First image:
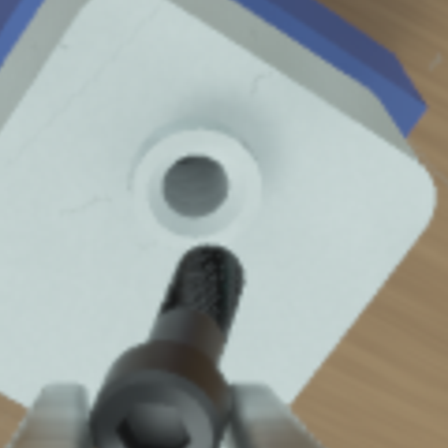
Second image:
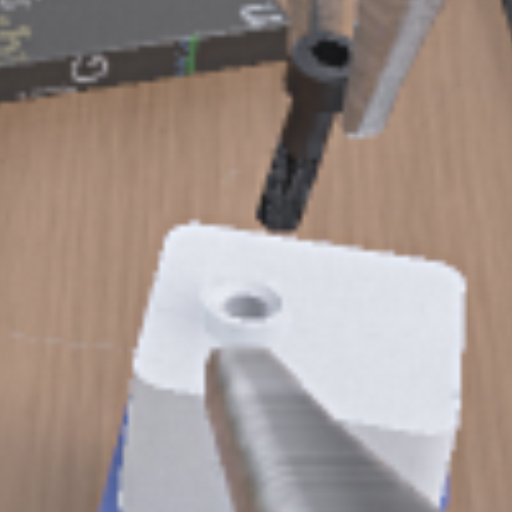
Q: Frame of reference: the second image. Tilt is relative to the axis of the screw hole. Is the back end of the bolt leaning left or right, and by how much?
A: Right, 7°
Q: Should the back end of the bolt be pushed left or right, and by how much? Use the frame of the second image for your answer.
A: Left, 7°
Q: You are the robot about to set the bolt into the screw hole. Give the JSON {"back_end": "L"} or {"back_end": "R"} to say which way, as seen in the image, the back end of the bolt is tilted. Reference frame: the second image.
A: {"back_end": "R"}
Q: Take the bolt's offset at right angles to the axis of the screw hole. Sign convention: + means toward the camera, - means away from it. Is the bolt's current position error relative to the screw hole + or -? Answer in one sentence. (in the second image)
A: The error is -.
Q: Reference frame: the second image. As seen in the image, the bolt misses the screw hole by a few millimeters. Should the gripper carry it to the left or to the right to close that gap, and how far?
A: To the left, 2.3 mm
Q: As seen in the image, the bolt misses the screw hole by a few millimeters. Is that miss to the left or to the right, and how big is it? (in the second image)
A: To the right, 2.3 mm
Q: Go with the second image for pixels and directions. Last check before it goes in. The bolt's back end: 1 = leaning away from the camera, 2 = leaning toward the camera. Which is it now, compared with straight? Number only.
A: 2
